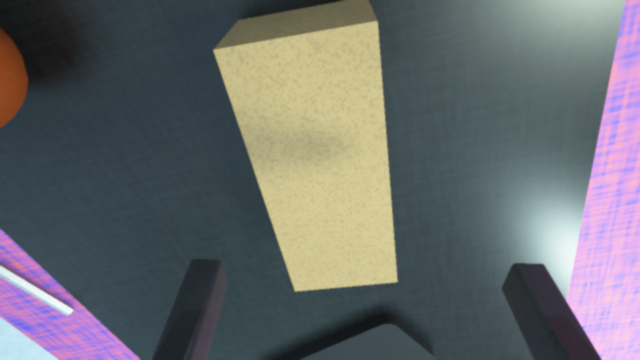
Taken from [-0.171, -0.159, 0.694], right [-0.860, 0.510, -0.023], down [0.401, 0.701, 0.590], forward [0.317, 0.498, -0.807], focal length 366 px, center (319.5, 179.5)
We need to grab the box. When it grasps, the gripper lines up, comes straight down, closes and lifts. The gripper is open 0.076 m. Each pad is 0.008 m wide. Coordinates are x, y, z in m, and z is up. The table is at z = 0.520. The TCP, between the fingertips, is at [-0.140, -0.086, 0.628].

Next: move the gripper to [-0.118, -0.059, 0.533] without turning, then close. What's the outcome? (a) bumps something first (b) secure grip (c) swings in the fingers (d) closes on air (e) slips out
b

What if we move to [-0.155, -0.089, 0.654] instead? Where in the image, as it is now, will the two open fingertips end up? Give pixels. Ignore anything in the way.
[241, 339] and [630, 346]

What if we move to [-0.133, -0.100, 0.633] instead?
[161, 263] and [468, 267]
